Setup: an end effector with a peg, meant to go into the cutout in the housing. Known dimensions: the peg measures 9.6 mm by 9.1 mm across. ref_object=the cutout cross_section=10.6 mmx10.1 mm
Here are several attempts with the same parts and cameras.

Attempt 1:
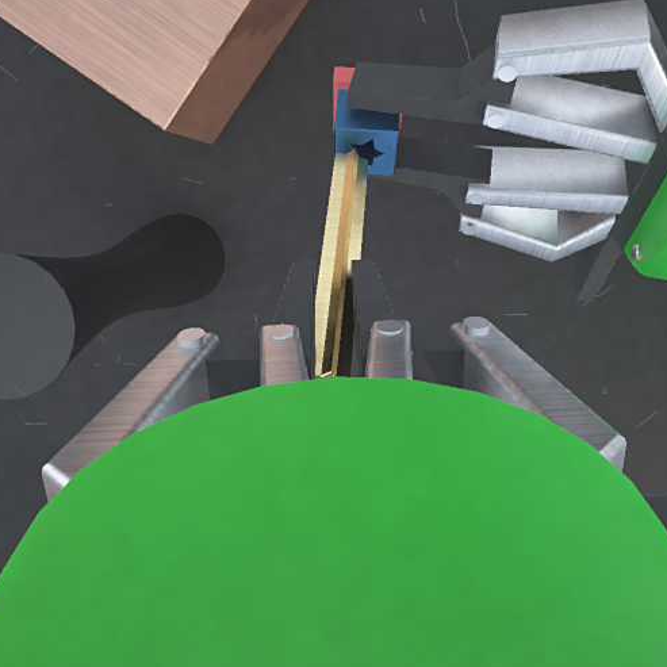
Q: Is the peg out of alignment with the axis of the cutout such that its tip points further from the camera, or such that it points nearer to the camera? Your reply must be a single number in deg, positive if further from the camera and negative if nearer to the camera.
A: 2.0
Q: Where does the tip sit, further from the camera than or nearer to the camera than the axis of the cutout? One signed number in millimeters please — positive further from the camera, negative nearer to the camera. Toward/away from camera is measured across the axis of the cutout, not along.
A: 0
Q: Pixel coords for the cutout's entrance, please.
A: (365, 153)

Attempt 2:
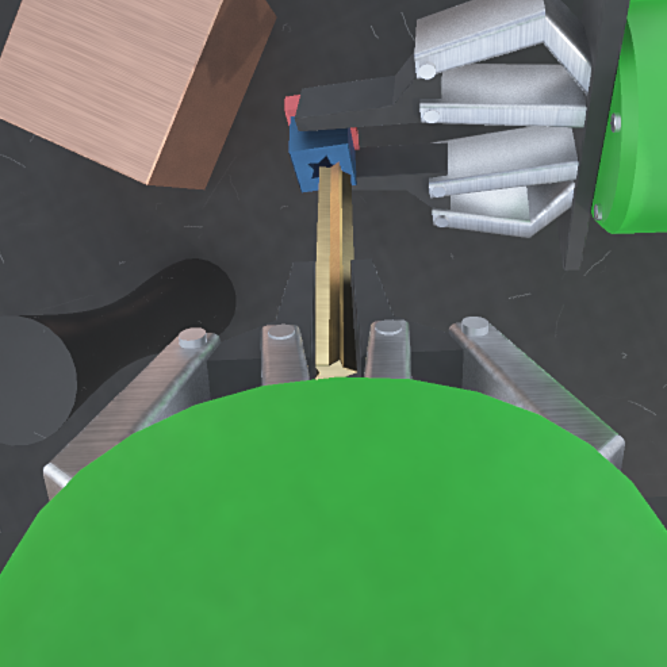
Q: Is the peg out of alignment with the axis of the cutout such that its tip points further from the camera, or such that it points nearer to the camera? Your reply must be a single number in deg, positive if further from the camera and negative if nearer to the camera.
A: 7.3
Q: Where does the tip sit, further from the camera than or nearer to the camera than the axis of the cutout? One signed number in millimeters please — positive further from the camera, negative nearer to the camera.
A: -6
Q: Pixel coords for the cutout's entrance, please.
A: (324, 169)

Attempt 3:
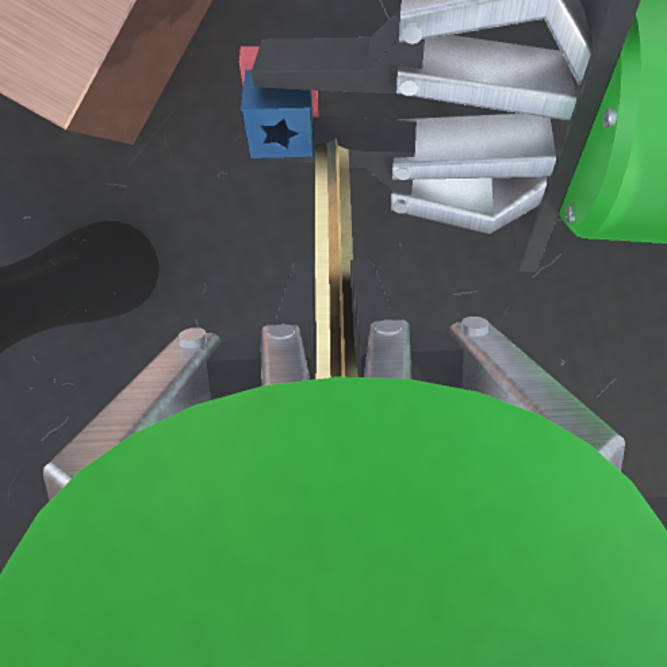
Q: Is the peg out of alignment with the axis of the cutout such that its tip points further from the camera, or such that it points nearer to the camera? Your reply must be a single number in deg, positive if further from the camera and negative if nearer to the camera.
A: -3.8
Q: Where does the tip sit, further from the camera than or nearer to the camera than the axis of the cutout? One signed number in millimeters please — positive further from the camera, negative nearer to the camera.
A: 5
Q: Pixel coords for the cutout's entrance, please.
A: (279, 135)

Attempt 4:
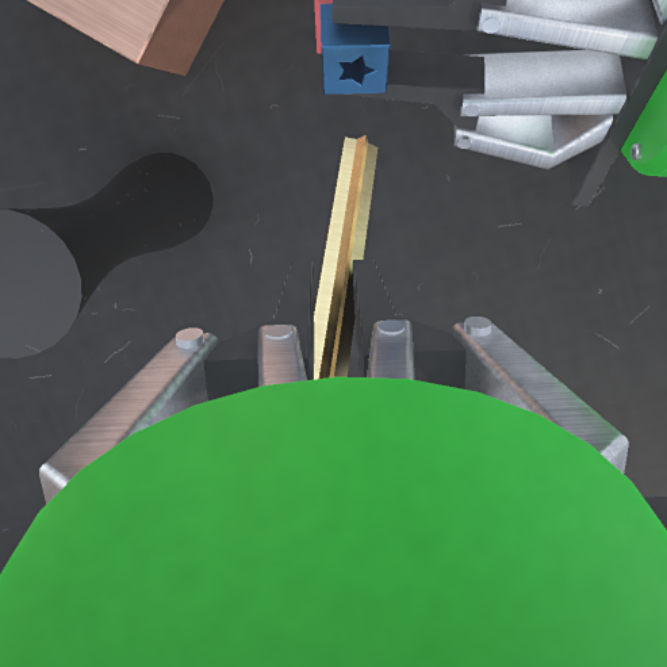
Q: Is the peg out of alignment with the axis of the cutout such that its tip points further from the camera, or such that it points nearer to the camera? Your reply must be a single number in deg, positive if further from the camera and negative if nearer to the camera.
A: 1.0
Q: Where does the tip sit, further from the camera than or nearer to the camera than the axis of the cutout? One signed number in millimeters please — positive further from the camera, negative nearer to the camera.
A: 11
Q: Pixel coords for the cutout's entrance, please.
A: (355, 71)

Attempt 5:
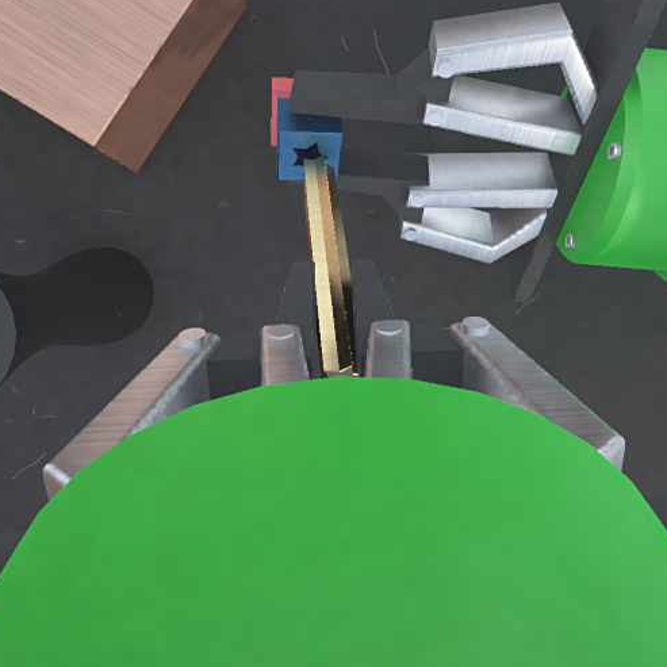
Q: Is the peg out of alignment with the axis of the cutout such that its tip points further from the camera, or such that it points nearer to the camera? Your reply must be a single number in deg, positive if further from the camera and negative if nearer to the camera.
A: -0.8
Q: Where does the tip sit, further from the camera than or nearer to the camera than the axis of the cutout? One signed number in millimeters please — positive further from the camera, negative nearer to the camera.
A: 1
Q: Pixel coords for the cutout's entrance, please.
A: (309, 158)

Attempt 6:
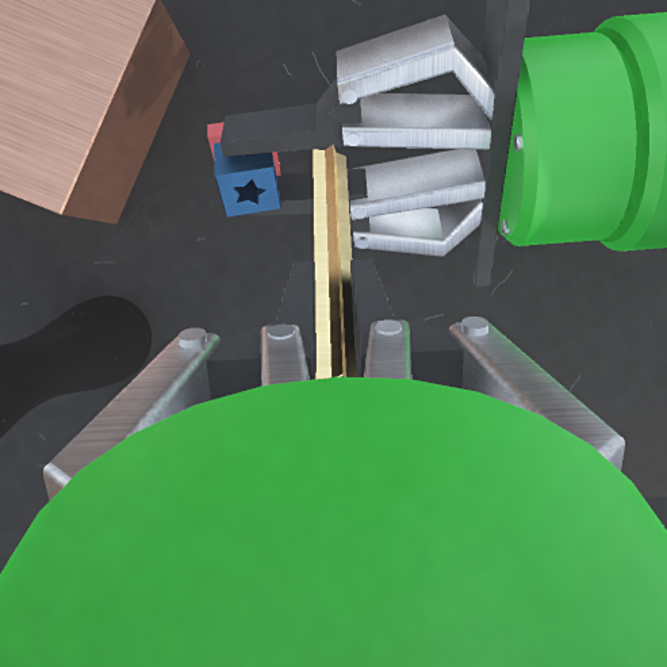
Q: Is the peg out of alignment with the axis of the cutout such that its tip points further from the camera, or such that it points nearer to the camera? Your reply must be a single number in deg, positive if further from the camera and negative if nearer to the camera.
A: -6.1
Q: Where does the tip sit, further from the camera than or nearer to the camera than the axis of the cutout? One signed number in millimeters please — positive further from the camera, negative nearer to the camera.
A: -20
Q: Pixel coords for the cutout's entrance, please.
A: (249, 193)

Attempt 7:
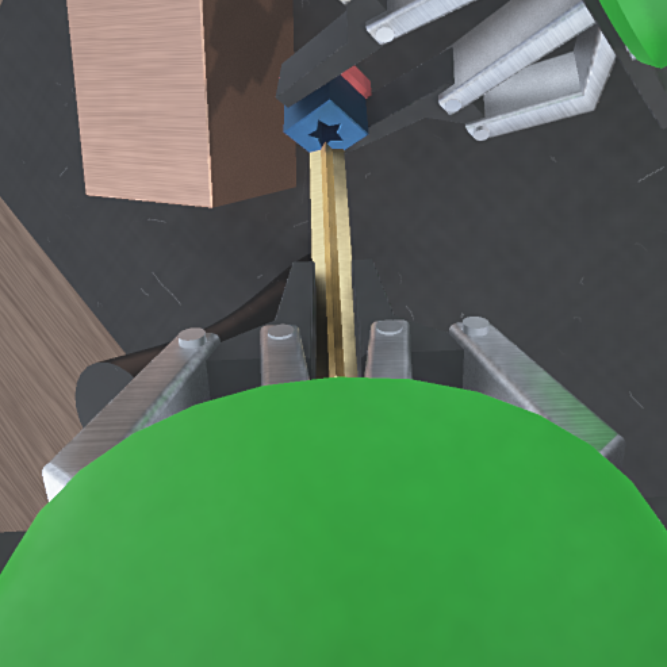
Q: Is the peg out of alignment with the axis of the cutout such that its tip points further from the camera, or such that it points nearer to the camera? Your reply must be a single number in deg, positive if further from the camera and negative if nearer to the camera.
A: -1.1
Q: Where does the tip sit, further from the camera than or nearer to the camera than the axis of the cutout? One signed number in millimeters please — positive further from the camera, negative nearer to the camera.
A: -2
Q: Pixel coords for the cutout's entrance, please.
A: (326, 134)

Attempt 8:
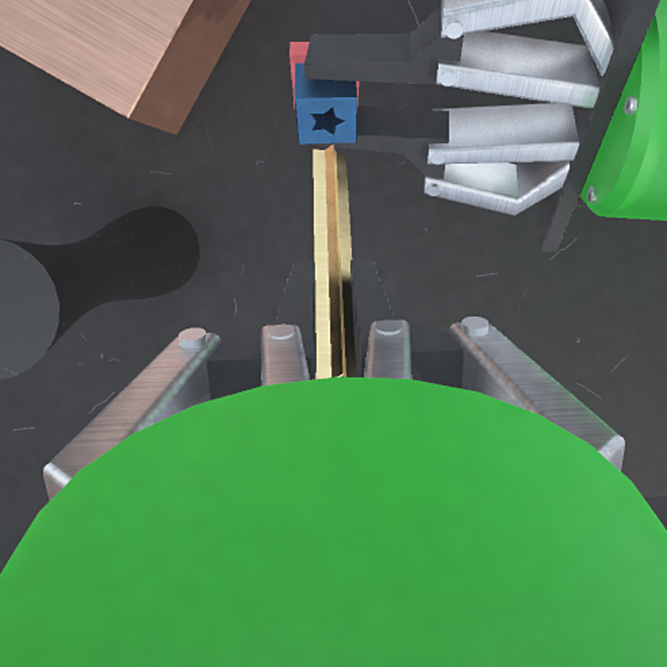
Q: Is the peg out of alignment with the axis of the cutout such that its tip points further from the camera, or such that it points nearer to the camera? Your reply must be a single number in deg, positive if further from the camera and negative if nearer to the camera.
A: 0.0
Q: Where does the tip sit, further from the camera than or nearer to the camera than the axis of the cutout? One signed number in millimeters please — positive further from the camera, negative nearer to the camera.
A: 0
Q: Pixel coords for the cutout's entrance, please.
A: (326, 122)
